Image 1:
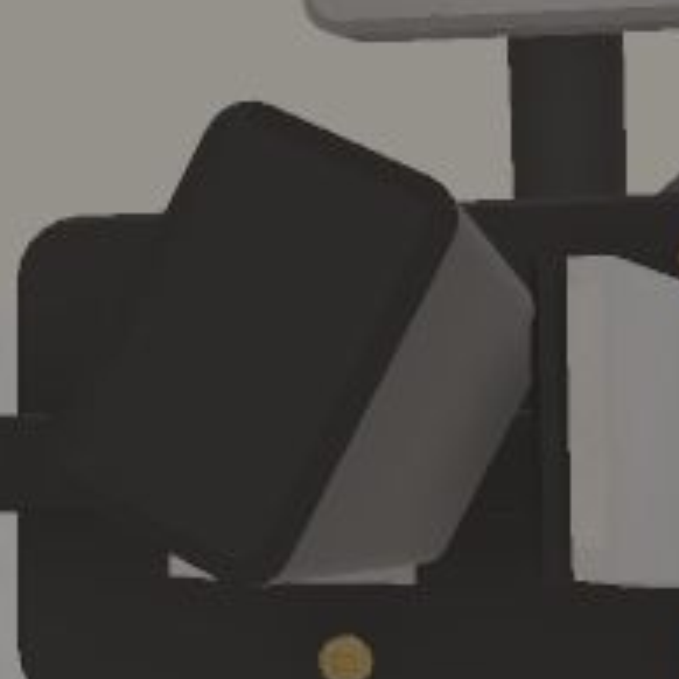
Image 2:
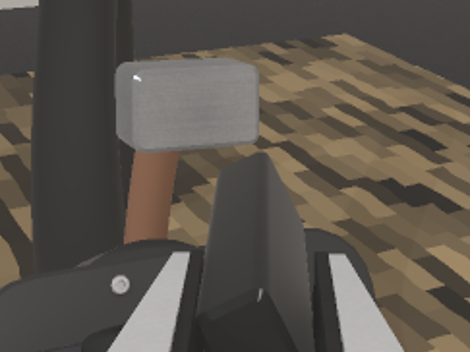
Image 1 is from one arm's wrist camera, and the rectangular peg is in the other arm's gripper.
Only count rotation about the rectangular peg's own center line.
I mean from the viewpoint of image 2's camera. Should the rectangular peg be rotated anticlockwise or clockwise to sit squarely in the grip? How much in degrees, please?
27.3° clockwise

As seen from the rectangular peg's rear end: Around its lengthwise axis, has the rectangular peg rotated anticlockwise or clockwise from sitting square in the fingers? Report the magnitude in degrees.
27.3° anticlockwise

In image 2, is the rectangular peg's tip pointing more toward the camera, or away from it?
Away

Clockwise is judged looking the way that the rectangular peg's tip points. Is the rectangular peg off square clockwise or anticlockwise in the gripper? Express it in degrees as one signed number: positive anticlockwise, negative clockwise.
27.3

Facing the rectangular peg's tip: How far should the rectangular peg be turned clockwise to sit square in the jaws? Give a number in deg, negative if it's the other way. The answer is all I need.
-27.3
